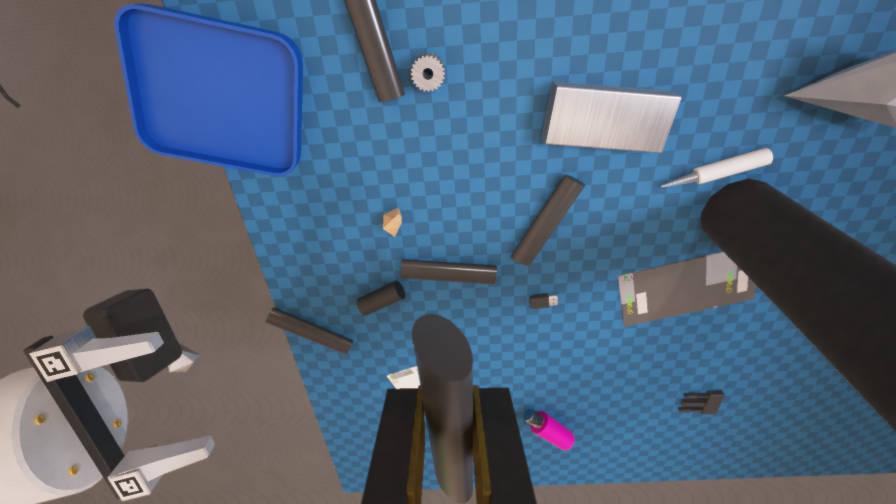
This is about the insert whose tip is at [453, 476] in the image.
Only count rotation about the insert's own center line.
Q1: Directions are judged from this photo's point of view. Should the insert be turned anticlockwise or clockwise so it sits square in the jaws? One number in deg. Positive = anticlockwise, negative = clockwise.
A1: -28.7

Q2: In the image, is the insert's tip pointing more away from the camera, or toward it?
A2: Away

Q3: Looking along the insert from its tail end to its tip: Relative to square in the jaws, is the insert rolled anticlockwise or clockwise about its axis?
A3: Anticlockwise

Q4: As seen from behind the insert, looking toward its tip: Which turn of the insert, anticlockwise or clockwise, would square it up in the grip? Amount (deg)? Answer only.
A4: Clockwise, 28.7 degrees
